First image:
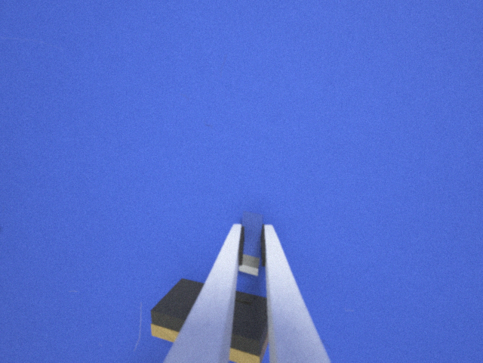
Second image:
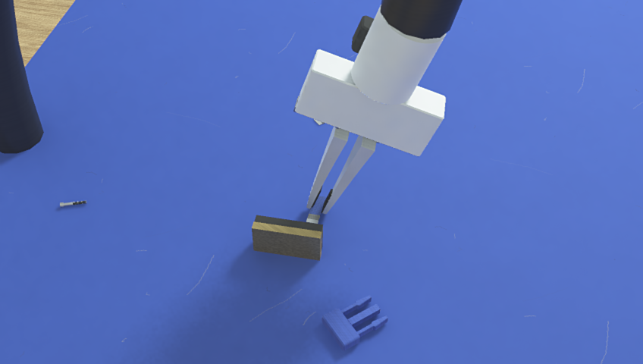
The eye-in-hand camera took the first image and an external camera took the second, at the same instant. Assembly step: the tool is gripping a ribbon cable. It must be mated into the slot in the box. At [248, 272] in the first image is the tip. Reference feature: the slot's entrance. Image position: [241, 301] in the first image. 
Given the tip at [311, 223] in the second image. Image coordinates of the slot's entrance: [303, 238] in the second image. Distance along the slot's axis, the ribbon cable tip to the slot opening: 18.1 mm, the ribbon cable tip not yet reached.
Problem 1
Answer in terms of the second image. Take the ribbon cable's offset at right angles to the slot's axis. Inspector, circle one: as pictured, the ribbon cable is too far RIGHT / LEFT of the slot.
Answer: Right
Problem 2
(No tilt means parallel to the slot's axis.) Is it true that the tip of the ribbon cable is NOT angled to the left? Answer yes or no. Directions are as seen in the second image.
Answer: no
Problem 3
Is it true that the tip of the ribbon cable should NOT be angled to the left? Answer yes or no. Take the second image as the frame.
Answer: yes
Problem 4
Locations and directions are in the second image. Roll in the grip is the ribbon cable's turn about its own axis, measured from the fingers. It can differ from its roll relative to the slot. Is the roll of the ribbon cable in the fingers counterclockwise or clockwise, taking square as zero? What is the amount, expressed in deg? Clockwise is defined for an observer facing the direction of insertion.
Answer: 19° clockwise
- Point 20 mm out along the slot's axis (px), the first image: [241, 267]
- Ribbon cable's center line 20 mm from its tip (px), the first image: [251, 237]
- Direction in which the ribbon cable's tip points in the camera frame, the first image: [-0.06, 0.96, 0.26]
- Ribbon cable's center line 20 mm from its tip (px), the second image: [317, 206]
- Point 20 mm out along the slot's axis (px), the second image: [307, 220]
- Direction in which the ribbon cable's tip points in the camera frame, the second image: [-0.23, 0.71, -0.67]
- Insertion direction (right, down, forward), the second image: [-0.17, 0.72, -0.67]
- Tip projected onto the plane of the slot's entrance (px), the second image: [308, 238]
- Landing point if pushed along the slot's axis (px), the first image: [248, 302]
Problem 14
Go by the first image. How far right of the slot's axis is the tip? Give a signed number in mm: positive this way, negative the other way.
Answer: 3.7
